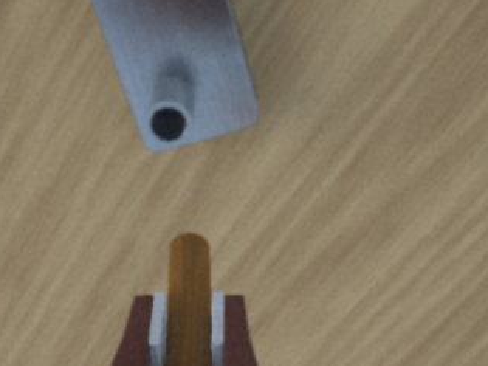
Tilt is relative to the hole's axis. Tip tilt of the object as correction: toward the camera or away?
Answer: As correction, the tip should be tilted 9° away from the camera.

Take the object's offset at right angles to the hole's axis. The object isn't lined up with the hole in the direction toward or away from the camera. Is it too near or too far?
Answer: Too far

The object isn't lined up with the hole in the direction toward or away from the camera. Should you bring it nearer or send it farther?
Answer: Nearer

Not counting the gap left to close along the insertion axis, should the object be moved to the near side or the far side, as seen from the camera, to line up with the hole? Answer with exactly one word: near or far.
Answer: near

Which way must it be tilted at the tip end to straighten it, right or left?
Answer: right

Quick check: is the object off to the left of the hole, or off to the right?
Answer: It's off to the right.

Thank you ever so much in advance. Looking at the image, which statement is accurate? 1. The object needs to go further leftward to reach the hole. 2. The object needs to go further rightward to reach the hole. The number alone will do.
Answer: 1

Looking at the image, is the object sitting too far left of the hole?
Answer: No
